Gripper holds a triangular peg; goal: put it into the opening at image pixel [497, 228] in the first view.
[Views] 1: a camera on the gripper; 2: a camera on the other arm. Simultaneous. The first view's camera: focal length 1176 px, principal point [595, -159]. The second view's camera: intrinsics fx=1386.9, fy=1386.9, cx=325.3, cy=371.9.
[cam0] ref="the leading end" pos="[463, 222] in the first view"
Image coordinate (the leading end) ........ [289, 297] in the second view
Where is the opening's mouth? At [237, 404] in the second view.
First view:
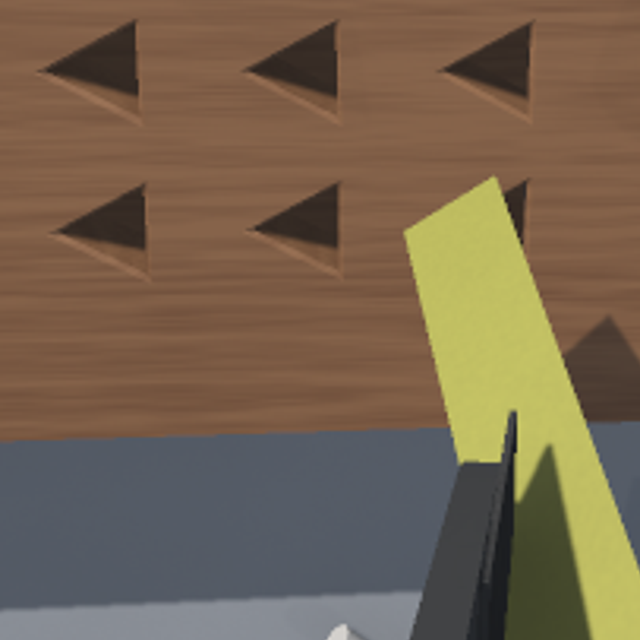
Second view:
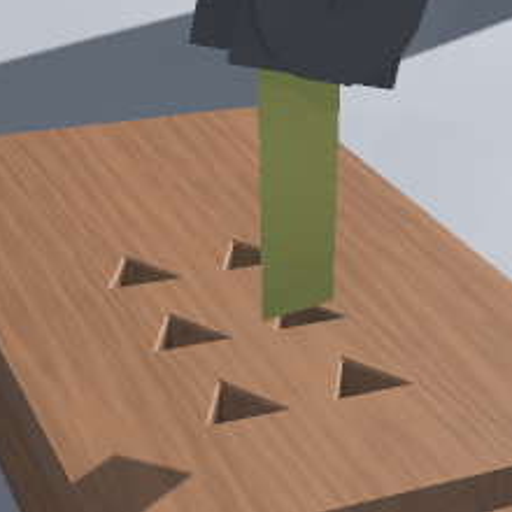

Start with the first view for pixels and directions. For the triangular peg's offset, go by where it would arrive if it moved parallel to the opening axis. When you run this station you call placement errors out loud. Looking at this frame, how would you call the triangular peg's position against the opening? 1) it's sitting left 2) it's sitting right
1
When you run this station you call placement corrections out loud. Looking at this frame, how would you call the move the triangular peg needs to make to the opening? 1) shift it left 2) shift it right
2
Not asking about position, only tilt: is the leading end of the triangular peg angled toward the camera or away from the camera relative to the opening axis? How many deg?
toward, 8.2°
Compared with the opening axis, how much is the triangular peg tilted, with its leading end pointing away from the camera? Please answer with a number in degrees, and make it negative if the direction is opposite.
-8.2
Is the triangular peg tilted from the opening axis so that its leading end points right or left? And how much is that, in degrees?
left, 12.5°
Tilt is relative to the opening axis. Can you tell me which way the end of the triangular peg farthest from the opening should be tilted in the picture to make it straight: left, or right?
Left
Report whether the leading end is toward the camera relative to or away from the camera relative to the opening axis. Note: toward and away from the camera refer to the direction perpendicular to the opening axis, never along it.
toward
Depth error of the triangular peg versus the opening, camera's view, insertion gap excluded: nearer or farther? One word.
nearer
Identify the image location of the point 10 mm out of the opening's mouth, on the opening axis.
[498, 276]
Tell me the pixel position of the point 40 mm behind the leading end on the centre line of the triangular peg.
[566, 552]
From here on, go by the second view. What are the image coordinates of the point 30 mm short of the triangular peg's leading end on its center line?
[289, 128]
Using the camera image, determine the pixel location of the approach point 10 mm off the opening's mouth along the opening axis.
[239, 345]
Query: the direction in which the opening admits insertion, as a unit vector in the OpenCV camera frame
[-0.05, 0.86, 0.51]
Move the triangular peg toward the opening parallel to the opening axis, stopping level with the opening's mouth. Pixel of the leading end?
[285, 379]
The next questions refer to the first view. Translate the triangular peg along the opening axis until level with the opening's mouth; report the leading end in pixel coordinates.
[465, 158]
